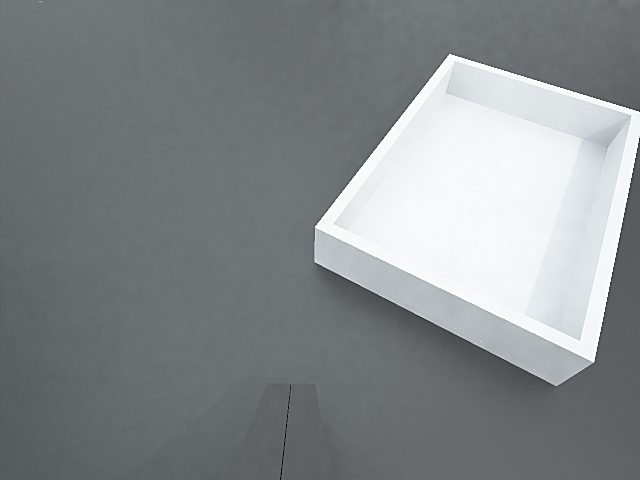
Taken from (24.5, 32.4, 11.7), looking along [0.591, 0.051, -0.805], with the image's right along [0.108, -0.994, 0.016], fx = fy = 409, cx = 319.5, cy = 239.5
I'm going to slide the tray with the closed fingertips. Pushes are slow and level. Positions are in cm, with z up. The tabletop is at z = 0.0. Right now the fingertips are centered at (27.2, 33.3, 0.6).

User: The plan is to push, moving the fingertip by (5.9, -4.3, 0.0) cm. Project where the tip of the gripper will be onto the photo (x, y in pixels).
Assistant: (443, 240)

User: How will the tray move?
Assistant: It slides along with almost no turn.

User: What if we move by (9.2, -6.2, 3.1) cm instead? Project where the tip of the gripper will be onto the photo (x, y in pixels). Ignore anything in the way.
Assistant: (519, 108)

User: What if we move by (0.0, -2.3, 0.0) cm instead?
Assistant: (381, 418)
